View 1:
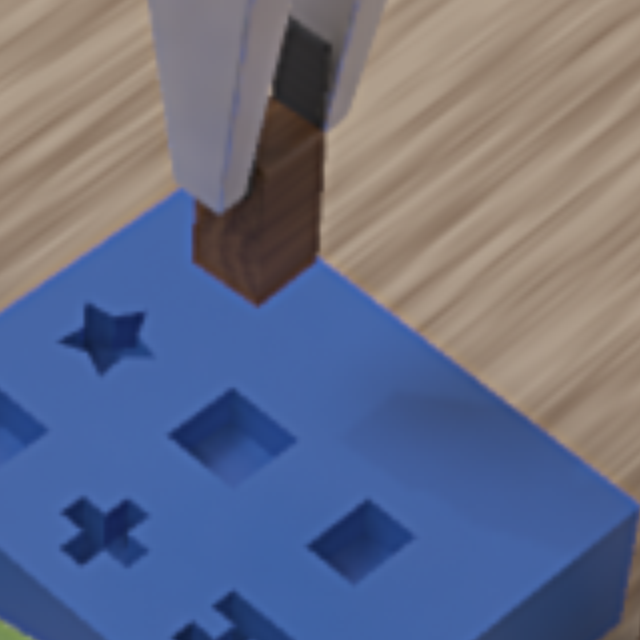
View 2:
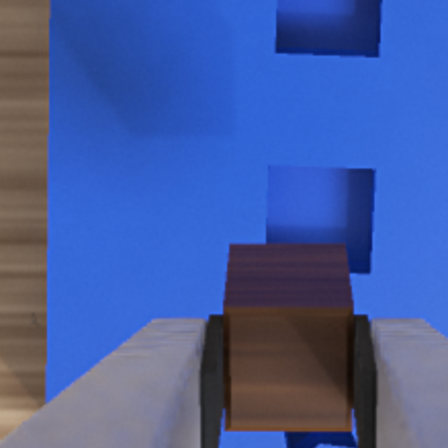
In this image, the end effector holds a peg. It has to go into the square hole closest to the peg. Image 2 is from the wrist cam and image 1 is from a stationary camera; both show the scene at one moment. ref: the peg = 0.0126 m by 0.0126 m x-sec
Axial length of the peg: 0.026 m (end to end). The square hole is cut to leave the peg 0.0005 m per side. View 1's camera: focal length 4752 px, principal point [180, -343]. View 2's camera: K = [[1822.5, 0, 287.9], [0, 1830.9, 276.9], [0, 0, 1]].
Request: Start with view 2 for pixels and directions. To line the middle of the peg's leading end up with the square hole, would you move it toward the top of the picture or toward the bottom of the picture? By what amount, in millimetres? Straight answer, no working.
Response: up, 2.1 mm
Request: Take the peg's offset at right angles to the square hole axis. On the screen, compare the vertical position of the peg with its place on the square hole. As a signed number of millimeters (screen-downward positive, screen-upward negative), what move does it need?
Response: -2.1 mm
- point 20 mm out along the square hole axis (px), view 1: [241, 344]
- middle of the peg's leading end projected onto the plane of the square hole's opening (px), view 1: [241, 414]
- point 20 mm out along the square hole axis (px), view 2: [322, 255]
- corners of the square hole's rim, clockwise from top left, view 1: [165, 435], [232, 386], [299, 440], [232, 489]
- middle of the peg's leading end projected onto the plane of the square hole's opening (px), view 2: [287, 236]
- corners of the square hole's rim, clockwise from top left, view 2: [268, 164], [376, 169], [370, 274], [264, 270]
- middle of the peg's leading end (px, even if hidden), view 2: [287, 297]
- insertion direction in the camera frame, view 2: [0.00, -0.23, 0.97]
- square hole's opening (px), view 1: [232, 437]
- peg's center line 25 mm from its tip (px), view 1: [261, 138]
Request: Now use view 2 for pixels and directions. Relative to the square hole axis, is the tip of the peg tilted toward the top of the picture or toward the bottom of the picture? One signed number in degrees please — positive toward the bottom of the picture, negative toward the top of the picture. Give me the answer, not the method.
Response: -1.6
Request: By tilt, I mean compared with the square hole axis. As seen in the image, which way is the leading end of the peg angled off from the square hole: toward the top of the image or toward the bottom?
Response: top
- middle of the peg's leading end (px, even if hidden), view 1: [254, 265]
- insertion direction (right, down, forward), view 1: [-0.05, 0.76, 0.64]
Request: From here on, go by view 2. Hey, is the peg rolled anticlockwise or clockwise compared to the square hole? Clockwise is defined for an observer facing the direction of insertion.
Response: anticlockwise
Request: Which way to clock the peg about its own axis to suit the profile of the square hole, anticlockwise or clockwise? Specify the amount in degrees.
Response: clockwise, 2.3°
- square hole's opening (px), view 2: [319, 220]
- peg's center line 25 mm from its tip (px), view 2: [288, 367]
